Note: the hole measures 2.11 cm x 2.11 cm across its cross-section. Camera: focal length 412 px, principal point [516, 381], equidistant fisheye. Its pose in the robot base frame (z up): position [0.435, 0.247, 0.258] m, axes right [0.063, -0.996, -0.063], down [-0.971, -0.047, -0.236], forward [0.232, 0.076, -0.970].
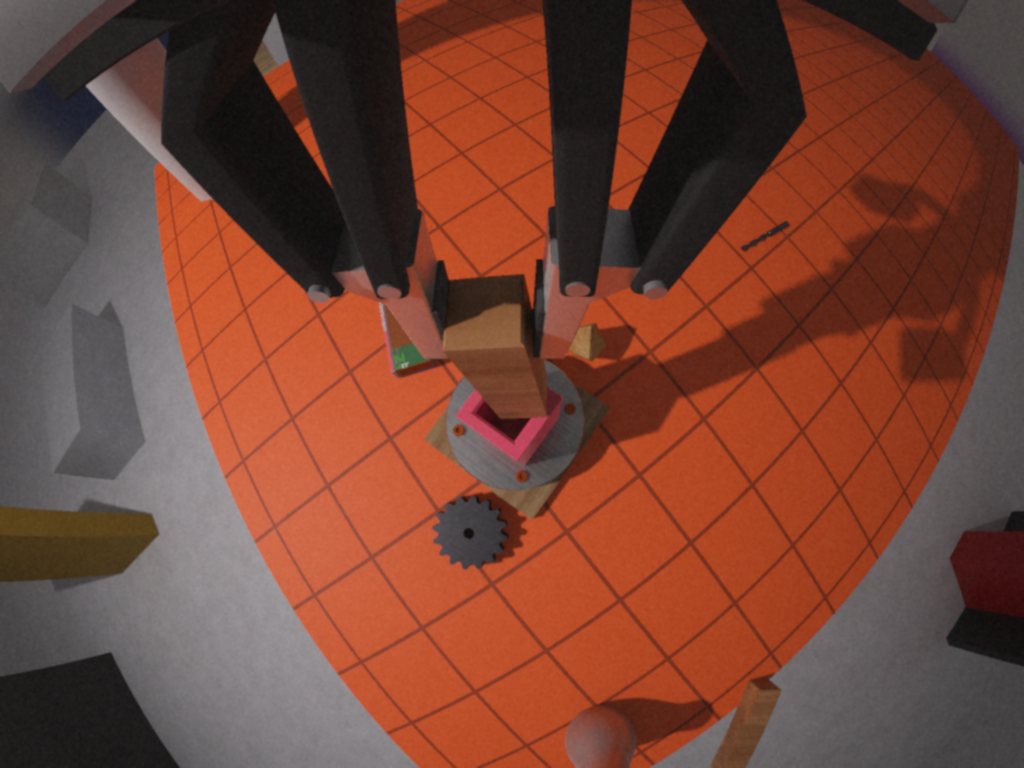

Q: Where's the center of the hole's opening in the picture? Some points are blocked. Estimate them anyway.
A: [508, 406]
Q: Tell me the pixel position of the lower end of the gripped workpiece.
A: [524, 395]
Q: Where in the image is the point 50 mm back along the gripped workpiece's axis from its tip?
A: [504, 354]
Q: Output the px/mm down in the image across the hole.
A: 2.3
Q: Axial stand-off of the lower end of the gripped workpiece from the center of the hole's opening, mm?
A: Unclear when looking along the axis: roughly 0 to 16 mm. A side view would settle it.
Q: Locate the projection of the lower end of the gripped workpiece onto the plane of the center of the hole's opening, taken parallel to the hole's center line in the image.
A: [524, 397]
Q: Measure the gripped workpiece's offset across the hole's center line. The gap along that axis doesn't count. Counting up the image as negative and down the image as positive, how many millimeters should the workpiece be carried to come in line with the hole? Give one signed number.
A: +3.9 mm
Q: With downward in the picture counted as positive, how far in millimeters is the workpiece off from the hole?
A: -3.9 mm
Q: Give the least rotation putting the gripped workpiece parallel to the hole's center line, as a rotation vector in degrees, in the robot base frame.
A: [4, -3, 0]
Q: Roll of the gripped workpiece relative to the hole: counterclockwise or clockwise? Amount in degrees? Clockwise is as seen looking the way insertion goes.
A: counterclockwise, 35.9 deg
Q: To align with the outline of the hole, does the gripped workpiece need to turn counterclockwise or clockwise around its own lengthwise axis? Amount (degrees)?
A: clockwise, 35.9 deg
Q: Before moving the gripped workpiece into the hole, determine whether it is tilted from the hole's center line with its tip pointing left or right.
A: right
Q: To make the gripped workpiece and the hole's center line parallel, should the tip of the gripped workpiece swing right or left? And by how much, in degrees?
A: left, 4.1 deg
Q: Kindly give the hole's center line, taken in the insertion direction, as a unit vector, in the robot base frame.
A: [0.00, 0.00, -1.00]
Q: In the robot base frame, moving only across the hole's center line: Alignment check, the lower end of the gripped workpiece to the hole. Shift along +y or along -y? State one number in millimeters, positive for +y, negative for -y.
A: 6.4
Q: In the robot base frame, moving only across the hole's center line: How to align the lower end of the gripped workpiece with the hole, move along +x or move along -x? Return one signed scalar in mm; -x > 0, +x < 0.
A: 4.3
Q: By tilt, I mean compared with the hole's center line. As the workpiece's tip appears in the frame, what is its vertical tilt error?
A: Tip tilted down
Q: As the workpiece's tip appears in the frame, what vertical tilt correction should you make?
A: Tip tilted up
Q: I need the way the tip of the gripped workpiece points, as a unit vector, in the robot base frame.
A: [-0.05, -0.07, -1.00]
